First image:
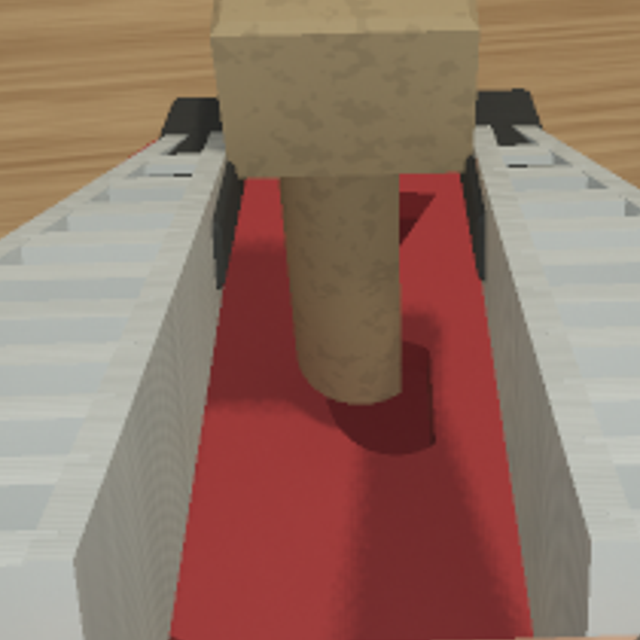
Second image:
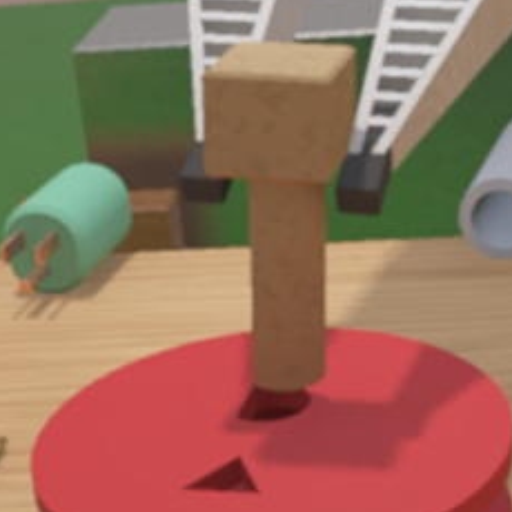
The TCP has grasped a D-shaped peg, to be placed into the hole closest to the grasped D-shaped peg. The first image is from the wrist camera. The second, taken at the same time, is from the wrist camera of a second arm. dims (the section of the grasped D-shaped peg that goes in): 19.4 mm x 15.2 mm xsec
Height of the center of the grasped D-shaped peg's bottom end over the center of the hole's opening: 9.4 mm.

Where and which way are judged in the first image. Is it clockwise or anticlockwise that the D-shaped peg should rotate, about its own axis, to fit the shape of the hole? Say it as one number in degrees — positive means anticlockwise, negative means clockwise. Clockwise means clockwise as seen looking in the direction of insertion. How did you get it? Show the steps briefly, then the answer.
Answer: Across its tip, its midline runs from [310, 348] to [412, 345]
Matched to the hole, that would run from [310, 348] to [412, 345]
So it's rolled about 0°
=> 0

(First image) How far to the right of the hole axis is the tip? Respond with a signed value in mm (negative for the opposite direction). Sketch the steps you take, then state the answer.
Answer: Tip at [361, 347], hole at [393, 395]
Gap along the axis ≈ 9.4 mm
Pushed straight in, it lands at [358, 382]
Its miss has a component of 36.2 px to the left
Scale that way ≈ 6.51 px/mm
Offset = 36.2 / 6.51 = 5.6 mm
=> -5.6

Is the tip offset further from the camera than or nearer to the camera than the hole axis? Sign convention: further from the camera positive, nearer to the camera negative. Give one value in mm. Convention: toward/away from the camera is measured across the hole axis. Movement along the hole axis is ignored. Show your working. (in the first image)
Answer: The first image: tip at [361, 347], hole at [393, 395]
The second image: tip at [285, 371], hole at [269, 401]
Let g be the gap along the axis, d the offset away from the first image's camera, and s the offset to the right in the first image
s ≈ -5.6 mm
In the first image it looks 6.3 mm out along the axis: 0.54 g + 0.84 d + 0.02 s = 6.3
In the second image it looks 6.7 mm out along the axis: 0.89 g - 0.42 d + 0.18 s = 6.7
Solving: g = 9.4 mm, d = 1.6 mm
=> 1.6

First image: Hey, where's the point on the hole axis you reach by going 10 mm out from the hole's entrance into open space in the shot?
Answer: [398, 357]

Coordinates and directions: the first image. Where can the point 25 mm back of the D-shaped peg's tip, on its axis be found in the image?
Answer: [357, 239]

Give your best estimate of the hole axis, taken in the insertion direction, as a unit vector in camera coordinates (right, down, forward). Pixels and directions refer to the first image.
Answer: [-0.07, 0.73, 0.68]

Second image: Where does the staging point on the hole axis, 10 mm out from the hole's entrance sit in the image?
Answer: [265, 364]

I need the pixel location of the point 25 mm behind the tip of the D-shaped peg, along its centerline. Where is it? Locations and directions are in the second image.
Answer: [283, 273]

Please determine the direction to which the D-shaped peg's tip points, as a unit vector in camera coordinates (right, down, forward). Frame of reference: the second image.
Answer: [0.01, 0.91, 0.41]

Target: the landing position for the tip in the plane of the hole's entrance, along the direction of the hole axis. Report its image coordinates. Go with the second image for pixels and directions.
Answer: [288, 406]

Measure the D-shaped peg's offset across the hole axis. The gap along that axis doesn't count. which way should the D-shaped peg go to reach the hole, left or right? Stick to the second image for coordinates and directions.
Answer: left

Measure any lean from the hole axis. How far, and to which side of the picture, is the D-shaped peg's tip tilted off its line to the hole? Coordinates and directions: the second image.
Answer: 4° to the left
